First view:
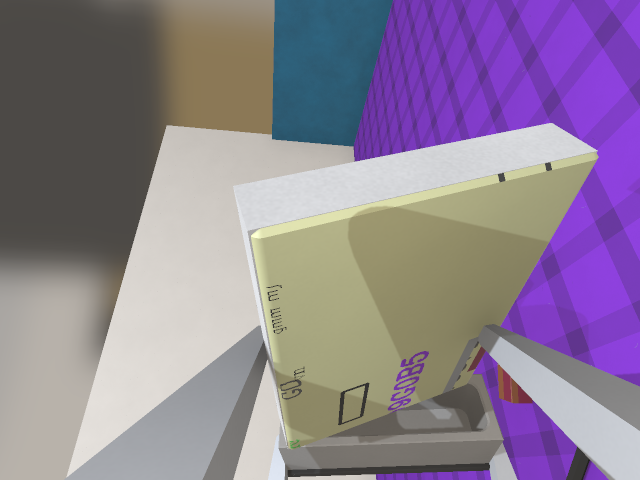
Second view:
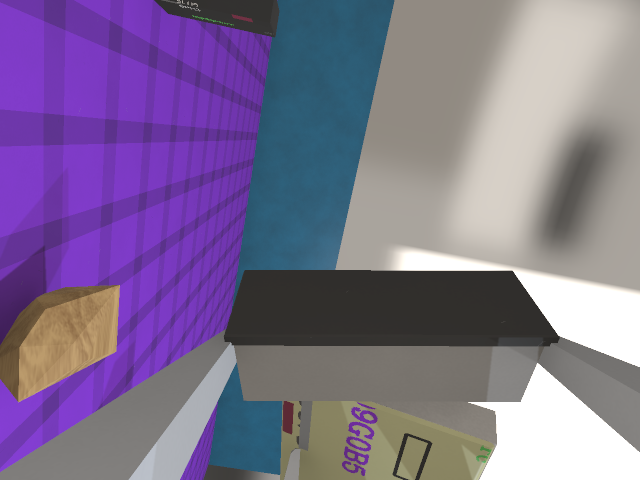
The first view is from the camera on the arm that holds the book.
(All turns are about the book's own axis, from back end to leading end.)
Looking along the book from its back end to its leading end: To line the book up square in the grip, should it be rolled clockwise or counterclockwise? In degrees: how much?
Clockwise, 19°

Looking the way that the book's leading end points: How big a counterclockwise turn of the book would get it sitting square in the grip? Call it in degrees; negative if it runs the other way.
-19

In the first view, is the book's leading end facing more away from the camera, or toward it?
Away
